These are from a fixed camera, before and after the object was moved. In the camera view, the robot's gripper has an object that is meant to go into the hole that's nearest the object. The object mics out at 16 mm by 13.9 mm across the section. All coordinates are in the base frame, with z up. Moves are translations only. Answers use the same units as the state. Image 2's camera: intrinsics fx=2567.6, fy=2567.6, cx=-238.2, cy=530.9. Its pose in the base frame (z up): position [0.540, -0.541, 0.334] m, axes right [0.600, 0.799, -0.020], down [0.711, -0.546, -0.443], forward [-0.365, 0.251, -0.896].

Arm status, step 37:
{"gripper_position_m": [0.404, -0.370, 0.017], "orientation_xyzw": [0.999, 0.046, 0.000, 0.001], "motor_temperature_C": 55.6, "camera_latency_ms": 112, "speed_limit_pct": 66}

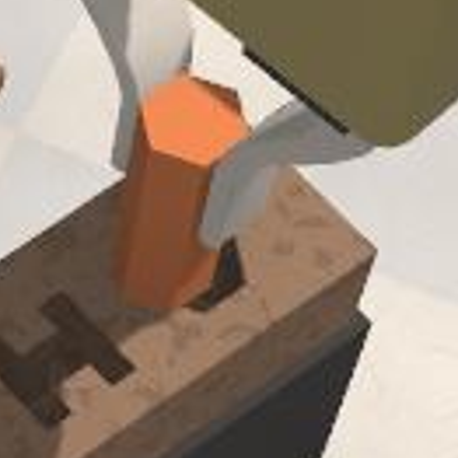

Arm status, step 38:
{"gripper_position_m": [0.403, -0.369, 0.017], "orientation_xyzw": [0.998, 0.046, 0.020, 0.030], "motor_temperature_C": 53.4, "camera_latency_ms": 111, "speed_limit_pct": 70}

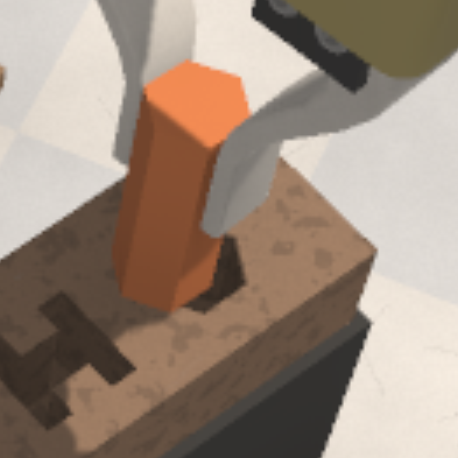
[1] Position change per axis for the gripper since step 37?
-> [-0.001, 0.001, 0.000]
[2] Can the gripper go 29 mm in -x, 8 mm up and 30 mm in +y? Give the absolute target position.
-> [0.374, -0.339, 0.025]
